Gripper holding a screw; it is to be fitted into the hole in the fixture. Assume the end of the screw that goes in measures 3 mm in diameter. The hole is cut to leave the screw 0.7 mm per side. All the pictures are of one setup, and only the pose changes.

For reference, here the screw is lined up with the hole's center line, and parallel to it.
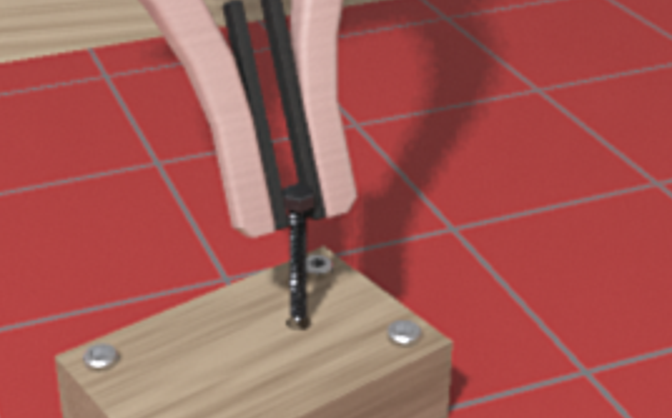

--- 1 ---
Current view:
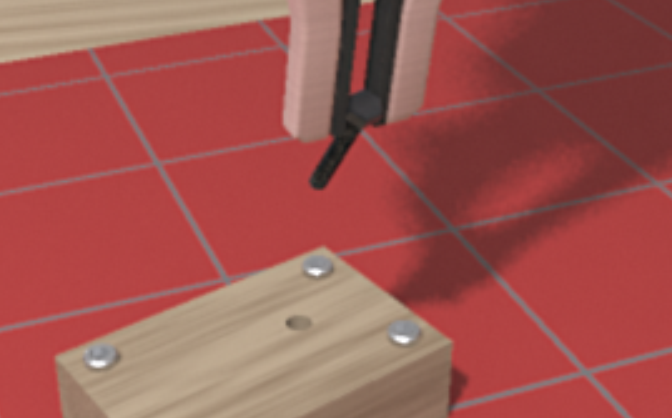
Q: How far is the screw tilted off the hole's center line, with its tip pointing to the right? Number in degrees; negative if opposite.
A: -16
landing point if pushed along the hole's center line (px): [317, 331]
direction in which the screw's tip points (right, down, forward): [-0.22, 0.46, 0.86]
